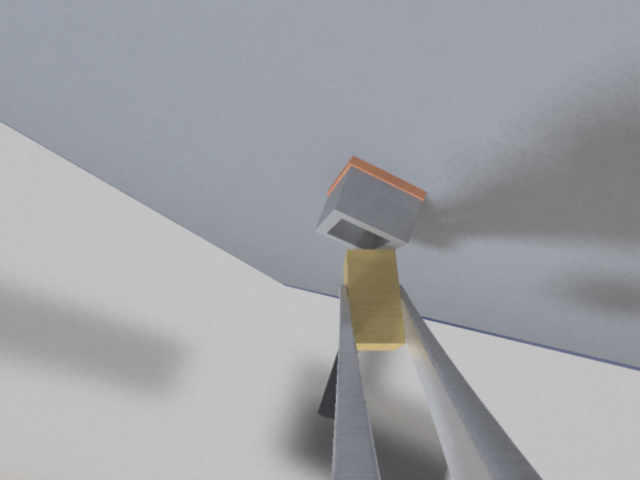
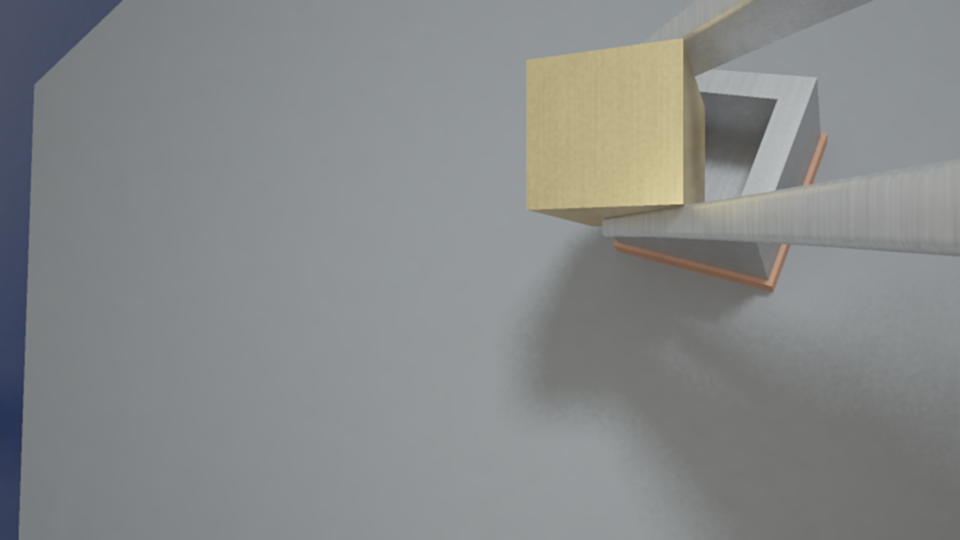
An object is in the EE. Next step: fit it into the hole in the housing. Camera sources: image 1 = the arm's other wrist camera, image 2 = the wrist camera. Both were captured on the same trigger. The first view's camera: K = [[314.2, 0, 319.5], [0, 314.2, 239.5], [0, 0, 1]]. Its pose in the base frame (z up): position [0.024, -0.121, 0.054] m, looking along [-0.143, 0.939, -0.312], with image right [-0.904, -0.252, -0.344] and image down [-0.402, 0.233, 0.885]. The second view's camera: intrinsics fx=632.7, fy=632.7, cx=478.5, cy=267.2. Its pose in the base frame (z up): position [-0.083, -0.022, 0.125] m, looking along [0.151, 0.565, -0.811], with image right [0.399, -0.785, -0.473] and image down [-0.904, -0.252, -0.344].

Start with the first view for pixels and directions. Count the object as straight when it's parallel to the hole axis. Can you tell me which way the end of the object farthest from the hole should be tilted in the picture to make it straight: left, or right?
Left

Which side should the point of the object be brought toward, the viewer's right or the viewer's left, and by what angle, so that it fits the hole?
The viewer's right, 20°

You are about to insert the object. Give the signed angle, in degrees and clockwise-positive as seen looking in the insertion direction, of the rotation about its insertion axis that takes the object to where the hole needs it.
+17°

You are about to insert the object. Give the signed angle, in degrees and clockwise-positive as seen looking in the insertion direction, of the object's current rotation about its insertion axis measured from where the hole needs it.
-17°

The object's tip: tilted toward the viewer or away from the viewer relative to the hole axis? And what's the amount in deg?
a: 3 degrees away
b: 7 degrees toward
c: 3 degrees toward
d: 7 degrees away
d

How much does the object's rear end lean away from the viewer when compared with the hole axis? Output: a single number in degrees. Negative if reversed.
-7

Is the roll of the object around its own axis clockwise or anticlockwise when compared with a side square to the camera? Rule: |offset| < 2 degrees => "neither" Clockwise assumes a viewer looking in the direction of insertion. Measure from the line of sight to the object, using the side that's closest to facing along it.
clockwise

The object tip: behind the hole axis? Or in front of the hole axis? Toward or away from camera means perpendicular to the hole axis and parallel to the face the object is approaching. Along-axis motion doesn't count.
behind

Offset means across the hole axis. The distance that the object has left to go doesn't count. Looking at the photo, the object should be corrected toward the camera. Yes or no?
Yes
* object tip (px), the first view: (367, 258)
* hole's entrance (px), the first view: (356, 236)
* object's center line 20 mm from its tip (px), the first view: (370, 295)
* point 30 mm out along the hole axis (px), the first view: (338, 290)
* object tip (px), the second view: (646, 169)
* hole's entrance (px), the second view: (695, 144)
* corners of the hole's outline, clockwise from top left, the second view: (660, 87), (778, 99), (736, 209), (619, 186)
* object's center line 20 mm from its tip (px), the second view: (630, 155)
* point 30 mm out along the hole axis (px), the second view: (665, 64)
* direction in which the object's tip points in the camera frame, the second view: [0.40, 0.00, 0.92]
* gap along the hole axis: 6.7 mm
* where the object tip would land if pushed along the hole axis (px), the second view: (654, 183)
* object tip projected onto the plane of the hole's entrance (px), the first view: (371, 247)
